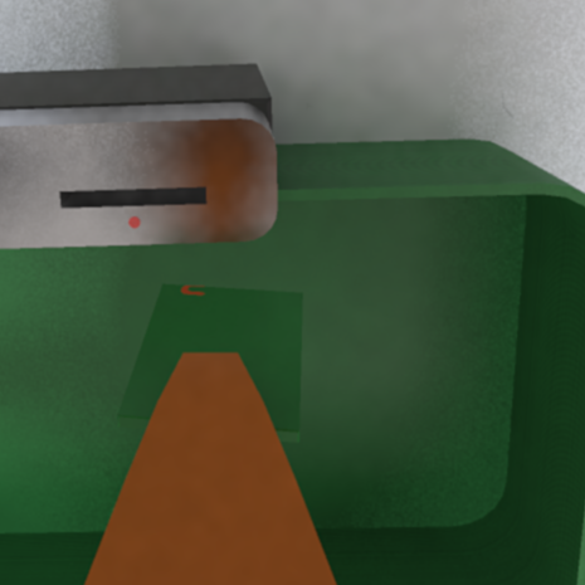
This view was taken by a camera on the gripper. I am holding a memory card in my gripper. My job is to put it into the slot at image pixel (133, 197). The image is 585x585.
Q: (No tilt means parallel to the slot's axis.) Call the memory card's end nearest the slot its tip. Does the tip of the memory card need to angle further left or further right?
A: Further left

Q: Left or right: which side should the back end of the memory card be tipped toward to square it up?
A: Right

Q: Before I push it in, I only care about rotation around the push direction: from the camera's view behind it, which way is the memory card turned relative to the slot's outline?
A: Clockwise

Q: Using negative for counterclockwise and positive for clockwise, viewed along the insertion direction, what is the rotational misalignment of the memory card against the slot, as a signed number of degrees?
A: +2°

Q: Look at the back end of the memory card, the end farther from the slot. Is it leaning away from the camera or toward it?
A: Away

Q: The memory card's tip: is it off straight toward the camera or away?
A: Toward, by 11°.

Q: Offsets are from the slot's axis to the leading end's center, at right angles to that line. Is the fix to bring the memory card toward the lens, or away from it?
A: Toward the lens, 13.1 mm.

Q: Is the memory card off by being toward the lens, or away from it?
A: Away from the lens, 13.1 mm.

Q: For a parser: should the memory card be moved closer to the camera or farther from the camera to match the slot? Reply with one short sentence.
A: It should be moved closer to the camera.

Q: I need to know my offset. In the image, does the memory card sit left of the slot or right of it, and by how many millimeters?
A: Right of it, 19.2 mm

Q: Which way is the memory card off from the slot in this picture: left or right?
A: right

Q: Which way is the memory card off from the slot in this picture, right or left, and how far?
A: Right, 19.2 mm
